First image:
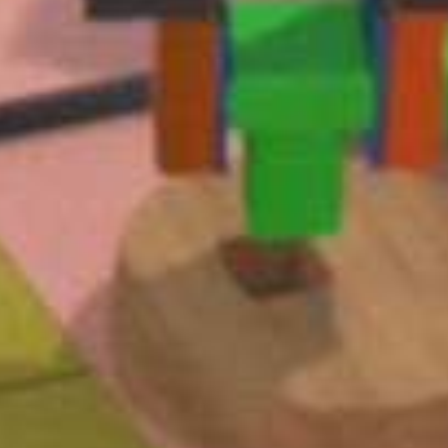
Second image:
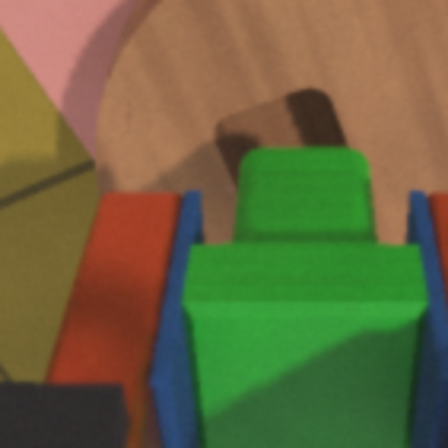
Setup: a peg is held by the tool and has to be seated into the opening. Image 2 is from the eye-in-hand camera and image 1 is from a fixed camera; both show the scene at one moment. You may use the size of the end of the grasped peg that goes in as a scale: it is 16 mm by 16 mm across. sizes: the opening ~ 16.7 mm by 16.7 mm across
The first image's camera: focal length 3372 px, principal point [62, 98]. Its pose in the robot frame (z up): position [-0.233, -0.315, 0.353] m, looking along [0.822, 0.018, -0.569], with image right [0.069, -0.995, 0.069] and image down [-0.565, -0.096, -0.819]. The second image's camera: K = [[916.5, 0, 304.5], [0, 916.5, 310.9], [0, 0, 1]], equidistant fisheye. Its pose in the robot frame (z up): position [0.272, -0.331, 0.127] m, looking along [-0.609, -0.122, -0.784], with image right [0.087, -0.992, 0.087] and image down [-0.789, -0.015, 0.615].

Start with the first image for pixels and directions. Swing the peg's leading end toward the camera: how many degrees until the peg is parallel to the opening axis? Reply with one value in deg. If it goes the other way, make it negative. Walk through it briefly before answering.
Leading end at [291, 206]
30 mm back along its center line: [295, 56]
If it were straight, that would be at [311, 53]
The difference has a component of 5.2 px toward the camera
At about 3.53 px/mm, that's 5.2 / 3.53 = 1.5 mm
Its tail end leans asin(1.5 / 30) = 3° that way, so its leading end points away from the camera
Answer: 3
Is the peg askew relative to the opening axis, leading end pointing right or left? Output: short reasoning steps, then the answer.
Leading end at [291, 206]
30 mm back along its center line: [295, 56]
If it were straight, that would be at [311, 53]
The difference has a component of 15.3 px left
At about 6.34 px/mm, that's 15.3 / 6.34 = 2.4 mm
Its tail end leans asin(2.4 / 30) = 5° that way, so its leading end points right
Answer: Right
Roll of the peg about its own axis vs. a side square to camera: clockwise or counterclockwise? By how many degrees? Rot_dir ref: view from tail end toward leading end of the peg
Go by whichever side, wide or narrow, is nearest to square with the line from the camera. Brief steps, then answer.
Across its leading end, its midline runs from [242, 207] to [340, 205]
Square to the camera, that would run from [242, 204] to [340, 208]
So it's rolled about 5° counterclockwise
Answer: Counterclockwise, 5°
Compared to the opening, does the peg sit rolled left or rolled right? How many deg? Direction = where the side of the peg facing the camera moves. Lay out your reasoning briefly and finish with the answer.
Across its leading end, its midline runs from [242, 207] to [340, 205]
Matched to the opening, that would run from [246, 217] to [336, 195]
So it's rolled about 19° left
Answer: Left, 19°
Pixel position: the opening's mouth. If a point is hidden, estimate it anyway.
[274, 262]
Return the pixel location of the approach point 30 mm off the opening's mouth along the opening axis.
[293, 113]
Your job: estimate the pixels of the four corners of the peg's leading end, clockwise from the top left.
[239, 177], [336, 174], [344, 236], [245, 239]
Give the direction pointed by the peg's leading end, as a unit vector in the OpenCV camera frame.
[0.02, 0.80, 0.60]
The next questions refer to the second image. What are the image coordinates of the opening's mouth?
[286, 153]
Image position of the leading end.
[305, 202]
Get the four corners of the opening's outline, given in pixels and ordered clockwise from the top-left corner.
[206, 123], [324, 81], [362, 182], [251, 220]
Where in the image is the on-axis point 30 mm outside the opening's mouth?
[305, 282]
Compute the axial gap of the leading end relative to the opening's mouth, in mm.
12.1 mm
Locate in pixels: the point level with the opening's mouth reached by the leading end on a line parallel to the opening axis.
[297, 157]
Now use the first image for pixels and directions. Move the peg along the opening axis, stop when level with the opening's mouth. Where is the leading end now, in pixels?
[283, 265]
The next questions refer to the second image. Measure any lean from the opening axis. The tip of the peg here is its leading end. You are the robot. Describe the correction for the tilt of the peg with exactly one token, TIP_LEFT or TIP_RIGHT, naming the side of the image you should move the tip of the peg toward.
TIP_LEFT
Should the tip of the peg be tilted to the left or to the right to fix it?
The tip should be tilted to the left.
